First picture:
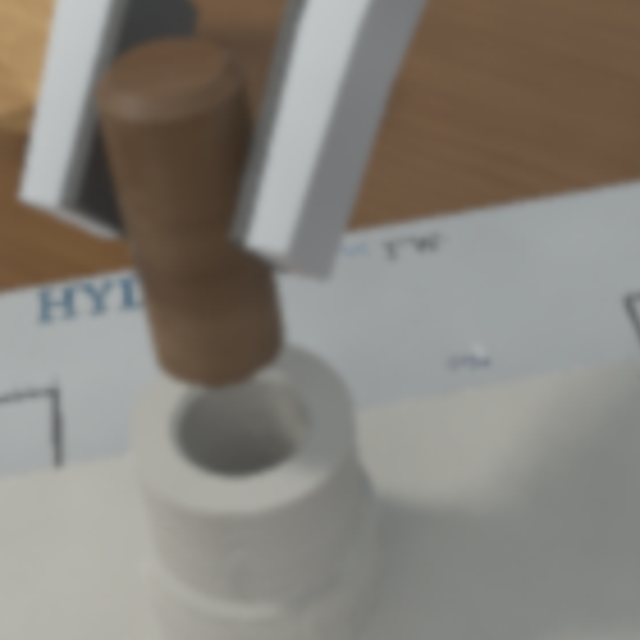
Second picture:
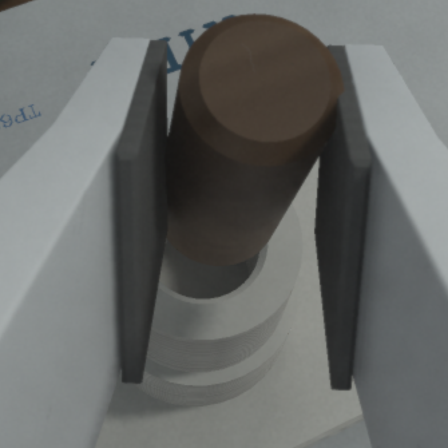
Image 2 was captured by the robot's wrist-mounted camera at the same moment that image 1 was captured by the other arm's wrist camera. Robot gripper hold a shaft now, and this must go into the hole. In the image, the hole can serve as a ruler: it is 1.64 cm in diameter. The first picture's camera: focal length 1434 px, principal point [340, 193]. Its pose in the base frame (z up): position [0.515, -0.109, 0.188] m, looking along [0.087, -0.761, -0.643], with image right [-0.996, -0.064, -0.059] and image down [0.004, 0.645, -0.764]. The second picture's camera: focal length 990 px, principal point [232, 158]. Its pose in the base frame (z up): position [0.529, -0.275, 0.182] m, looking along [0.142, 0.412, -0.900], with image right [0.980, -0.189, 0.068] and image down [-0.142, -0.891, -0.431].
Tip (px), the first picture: [222, 353]
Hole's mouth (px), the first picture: [242, 420]
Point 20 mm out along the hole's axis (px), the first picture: [224, 307]
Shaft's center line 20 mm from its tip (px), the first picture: [196, 219]
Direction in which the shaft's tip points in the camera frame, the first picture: [0.10, 0.82, 0.57]
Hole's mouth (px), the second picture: [203, 241]
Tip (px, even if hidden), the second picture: [216, 210]
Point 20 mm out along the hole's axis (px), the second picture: [209, 183]
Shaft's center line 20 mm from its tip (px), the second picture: [237, 155]
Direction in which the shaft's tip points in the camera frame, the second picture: [-0.13, 0.35, 0.93]
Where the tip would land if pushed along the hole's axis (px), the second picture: [211, 242]
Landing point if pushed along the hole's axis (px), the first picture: [232, 418]
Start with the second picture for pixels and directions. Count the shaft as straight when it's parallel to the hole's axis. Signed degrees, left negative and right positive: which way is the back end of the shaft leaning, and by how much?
+4.1°
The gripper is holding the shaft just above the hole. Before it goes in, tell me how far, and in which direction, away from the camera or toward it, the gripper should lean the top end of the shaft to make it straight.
4.2 degrees, away from the camera
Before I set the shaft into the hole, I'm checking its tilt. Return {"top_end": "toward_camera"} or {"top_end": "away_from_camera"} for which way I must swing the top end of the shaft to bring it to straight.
{"top_end": "away_from_camera"}
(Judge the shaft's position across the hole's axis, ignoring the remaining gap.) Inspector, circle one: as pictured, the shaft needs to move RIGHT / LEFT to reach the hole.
Left
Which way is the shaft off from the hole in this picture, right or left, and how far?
Right, 1.3 mm
